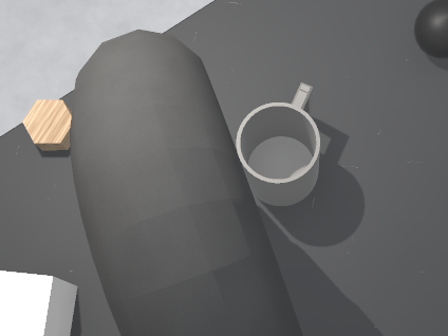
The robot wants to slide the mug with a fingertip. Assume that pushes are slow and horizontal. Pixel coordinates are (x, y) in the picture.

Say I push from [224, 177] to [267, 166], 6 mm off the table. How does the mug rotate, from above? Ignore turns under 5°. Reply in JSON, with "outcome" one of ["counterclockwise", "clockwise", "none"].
{"outcome": "none"}
